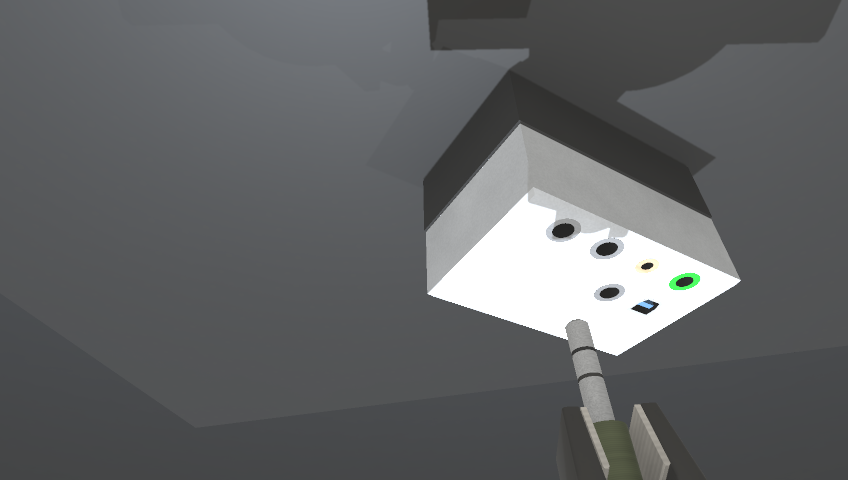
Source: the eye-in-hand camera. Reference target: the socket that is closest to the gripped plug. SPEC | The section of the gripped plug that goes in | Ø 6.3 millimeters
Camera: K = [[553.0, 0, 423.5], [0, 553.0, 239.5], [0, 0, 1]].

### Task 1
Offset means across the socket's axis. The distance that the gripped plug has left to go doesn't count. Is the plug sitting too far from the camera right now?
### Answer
Yes
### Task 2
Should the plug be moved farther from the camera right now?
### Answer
No
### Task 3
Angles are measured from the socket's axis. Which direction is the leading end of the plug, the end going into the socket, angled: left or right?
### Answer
left
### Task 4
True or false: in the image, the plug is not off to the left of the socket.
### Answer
False
